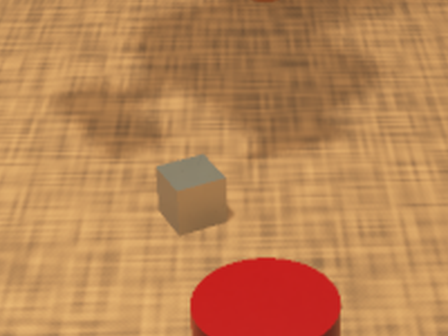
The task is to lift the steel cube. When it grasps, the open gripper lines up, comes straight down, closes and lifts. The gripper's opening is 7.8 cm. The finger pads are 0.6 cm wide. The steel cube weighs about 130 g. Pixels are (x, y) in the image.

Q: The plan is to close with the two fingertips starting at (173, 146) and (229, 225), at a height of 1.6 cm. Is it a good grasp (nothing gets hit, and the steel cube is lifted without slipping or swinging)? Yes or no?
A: Yes
